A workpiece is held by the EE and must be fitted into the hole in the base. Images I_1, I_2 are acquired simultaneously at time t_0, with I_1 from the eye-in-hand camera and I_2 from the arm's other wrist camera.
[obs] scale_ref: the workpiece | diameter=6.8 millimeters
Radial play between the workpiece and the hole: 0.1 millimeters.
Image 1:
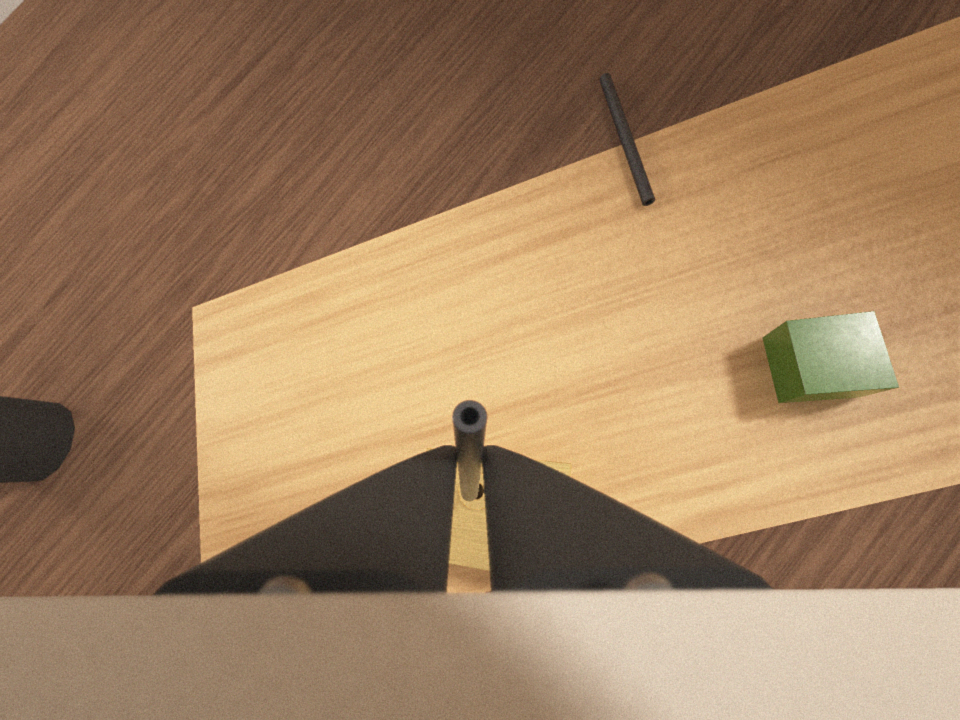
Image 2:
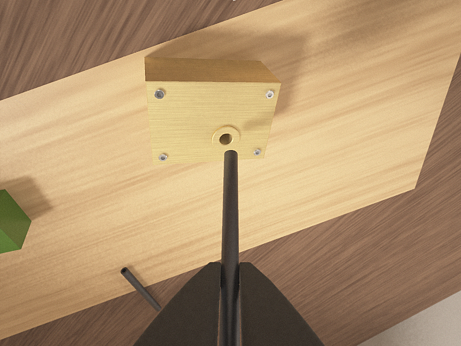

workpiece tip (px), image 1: (469, 492)
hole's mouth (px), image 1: (475, 490)
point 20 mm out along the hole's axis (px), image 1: (463, 493)
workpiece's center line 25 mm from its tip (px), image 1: (469, 480)
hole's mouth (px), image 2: (226, 139)
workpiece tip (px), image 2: (230, 154)
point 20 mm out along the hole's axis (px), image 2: (235, 162)
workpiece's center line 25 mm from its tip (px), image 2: (230, 197)
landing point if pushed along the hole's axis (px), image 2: (224, 140)
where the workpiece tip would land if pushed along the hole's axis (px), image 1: (477, 490)

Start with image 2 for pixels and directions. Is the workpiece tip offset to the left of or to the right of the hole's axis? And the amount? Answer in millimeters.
0.6 mm left

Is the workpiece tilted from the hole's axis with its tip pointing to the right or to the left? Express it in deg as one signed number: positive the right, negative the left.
+17

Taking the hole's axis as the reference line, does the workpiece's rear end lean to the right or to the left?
left

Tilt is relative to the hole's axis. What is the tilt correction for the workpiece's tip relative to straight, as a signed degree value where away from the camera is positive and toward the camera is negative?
+7°

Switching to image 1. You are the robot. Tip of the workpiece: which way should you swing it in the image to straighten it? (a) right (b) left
a

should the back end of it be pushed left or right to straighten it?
left

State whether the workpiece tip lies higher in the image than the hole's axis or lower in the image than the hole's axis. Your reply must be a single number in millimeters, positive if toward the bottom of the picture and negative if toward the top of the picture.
-0.2

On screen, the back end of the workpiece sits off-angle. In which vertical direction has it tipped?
Up

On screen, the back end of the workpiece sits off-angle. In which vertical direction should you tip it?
Down
